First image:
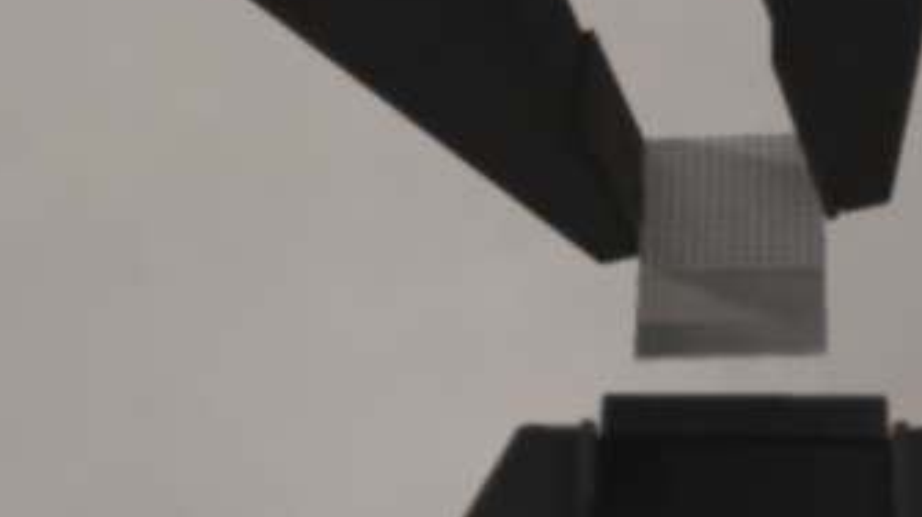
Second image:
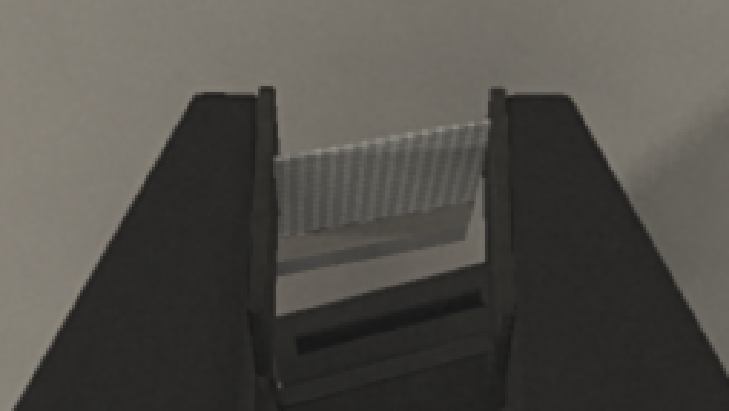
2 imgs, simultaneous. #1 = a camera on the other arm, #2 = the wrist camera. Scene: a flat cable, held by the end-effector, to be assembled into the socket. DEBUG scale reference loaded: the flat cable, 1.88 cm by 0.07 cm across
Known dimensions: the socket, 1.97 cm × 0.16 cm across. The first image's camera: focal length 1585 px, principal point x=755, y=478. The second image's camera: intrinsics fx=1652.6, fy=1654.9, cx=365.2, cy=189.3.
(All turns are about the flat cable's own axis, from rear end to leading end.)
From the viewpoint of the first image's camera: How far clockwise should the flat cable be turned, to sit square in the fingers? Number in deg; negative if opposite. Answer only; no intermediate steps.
-12.8

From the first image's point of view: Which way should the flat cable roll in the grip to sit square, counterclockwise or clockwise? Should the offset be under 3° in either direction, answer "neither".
counterclockwise

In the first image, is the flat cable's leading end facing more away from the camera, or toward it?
toward
